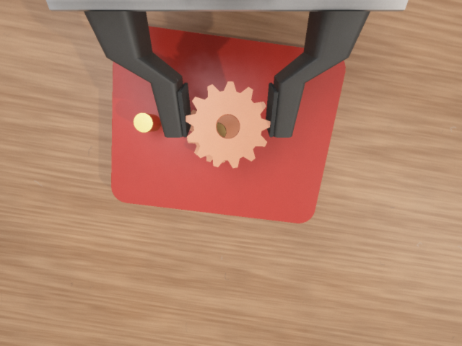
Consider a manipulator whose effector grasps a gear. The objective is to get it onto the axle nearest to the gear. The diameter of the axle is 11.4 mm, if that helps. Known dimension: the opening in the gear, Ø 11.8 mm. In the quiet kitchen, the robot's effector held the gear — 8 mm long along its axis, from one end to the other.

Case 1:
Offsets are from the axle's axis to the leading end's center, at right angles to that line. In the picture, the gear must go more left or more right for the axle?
More left
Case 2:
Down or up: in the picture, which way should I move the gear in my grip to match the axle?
down
